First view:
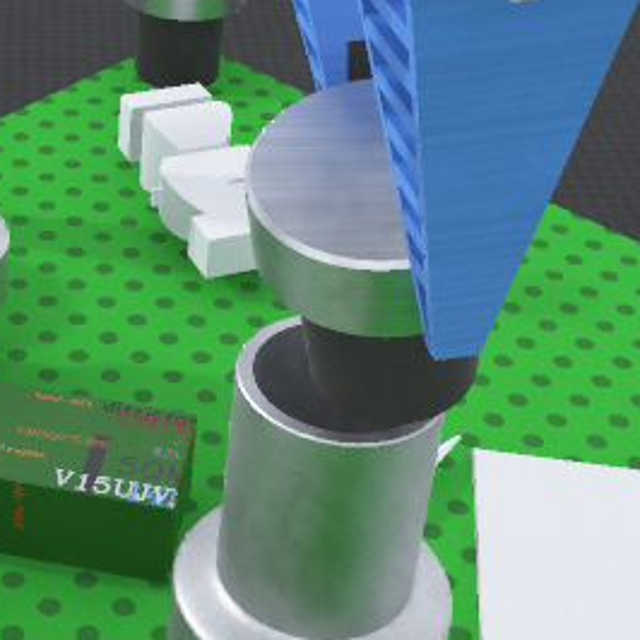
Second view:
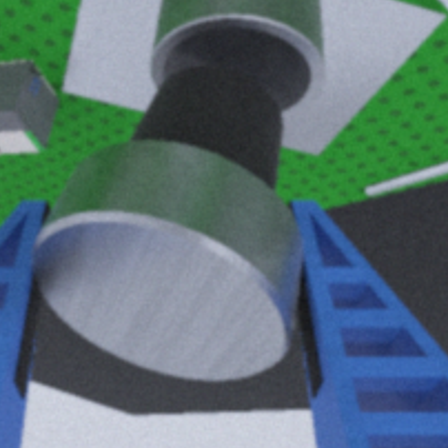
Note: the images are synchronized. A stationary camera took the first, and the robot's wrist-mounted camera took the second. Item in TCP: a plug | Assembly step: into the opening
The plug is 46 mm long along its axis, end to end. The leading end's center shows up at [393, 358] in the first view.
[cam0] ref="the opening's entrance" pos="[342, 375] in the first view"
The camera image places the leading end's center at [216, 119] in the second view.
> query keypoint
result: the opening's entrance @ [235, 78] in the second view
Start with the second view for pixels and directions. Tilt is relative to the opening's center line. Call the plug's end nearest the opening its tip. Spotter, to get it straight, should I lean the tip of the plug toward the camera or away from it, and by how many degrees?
Toward the camera, 12°
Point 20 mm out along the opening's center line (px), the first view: [355, 281]
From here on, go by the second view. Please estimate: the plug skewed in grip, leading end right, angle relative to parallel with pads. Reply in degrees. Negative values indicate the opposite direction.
16
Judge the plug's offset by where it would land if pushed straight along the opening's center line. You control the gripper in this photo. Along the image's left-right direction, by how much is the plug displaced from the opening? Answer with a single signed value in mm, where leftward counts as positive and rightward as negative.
+3.5 mm
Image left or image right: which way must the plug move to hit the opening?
Image right
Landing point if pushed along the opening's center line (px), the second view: [218, 98]
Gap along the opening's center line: 5.8 mm
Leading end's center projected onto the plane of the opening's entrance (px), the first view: [389, 385]
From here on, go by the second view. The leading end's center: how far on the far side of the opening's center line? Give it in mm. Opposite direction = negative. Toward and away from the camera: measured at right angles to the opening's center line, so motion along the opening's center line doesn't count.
7.5
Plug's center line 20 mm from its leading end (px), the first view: [389, 279]
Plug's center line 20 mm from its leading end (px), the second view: [193, 187]
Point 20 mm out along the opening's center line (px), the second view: [231, 158]
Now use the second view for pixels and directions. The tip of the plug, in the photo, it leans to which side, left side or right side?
right
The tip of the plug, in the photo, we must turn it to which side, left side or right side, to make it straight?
left
